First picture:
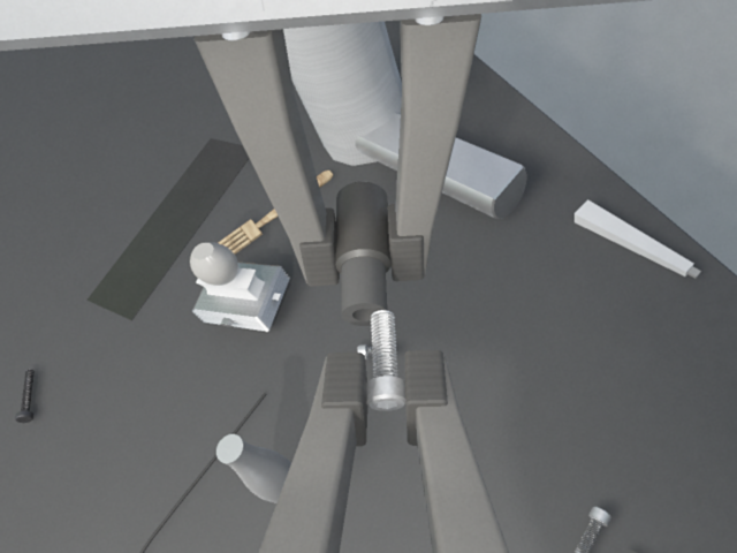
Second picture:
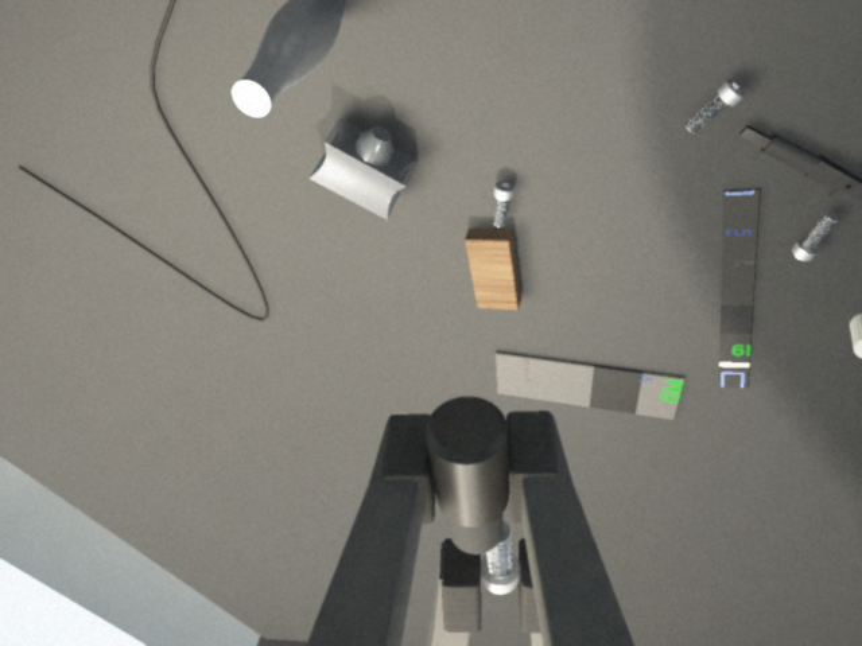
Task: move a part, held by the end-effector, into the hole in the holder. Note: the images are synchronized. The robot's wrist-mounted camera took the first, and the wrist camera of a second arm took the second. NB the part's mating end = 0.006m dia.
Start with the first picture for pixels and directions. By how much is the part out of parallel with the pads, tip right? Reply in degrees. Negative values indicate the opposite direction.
-2

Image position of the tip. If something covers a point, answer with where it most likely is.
(382, 315)

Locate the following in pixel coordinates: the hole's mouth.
(364, 314)

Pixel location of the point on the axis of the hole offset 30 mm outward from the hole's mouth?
(367, 430)

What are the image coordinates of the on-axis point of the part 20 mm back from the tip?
(386, 390)

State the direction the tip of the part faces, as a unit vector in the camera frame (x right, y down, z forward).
[-0.03, -0.84, 0.54]

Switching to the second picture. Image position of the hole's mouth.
(476, 528)

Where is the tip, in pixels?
(497, 531)

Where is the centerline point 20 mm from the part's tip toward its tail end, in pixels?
(500, 569)

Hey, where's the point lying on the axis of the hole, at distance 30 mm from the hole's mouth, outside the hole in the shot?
(481, 585)

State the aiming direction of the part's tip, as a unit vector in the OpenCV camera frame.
[-0.10, -0.67, -0.74]

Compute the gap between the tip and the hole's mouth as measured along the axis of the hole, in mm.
0.7 mm

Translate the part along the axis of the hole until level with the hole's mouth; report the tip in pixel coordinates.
(497, 529)

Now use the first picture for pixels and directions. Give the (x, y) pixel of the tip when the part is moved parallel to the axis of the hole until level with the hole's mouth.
(382, 313)
